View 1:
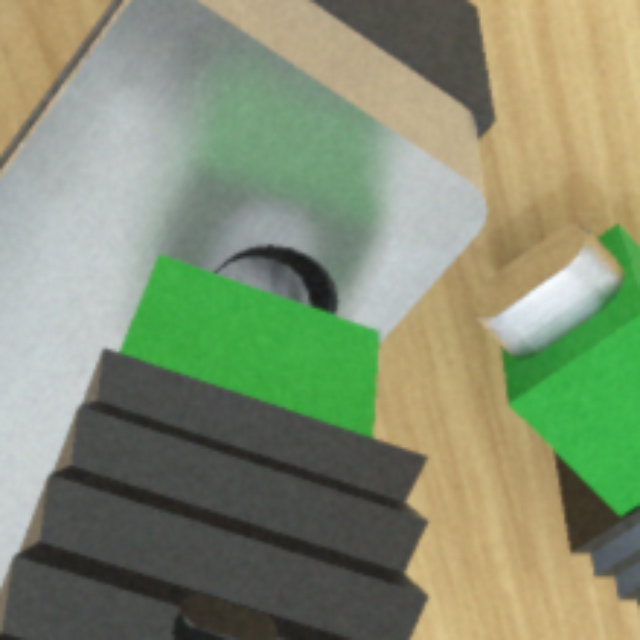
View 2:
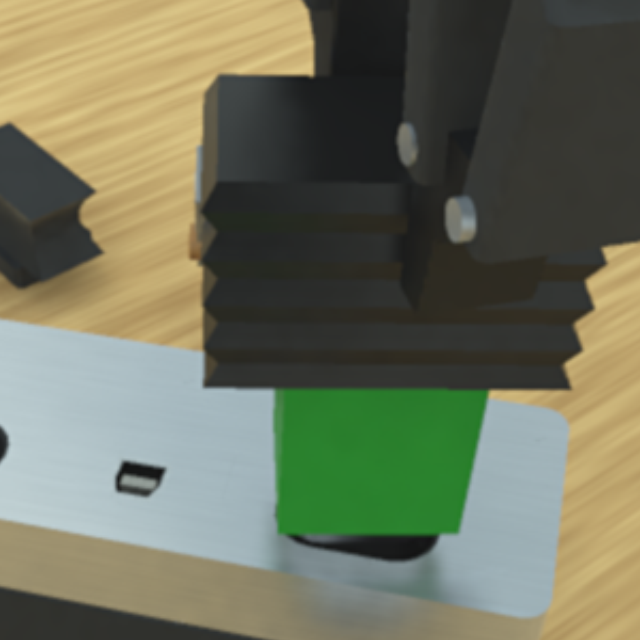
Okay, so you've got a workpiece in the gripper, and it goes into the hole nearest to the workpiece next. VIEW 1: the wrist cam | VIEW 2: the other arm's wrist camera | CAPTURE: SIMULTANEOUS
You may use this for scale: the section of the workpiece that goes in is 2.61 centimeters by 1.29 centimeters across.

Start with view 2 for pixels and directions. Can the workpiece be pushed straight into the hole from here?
Not yet. Roll the workpiece 15° clockwise, as seen from its back end. Then push it straight in.
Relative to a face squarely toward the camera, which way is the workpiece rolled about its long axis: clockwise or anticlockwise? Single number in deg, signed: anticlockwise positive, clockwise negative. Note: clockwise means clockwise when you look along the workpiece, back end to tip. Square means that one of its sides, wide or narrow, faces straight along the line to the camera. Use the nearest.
9
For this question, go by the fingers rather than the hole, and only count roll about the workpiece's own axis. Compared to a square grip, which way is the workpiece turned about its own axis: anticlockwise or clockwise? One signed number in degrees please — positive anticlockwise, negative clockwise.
-14
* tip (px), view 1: x=241, y=339
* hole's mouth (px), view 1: x=243, y=336
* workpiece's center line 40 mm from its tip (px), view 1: x=176, y=598
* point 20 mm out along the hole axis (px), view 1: x=218, y=451
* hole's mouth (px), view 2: x=357, y=519
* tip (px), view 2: x=357, y=516
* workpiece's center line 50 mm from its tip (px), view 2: x=384, y=288
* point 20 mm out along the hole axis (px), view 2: x=363, y=440
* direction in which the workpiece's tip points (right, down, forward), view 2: [-0.03, 0.69, 0.72]
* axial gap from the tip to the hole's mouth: 0.05 cm
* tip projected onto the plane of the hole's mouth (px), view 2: x=356, y=518
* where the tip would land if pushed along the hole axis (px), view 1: x=241, y=336
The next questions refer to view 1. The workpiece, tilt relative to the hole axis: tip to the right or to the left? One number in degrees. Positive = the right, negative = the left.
1
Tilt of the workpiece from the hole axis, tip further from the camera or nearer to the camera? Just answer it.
further
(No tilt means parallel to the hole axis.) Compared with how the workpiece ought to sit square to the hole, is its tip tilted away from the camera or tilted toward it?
Away from the camera
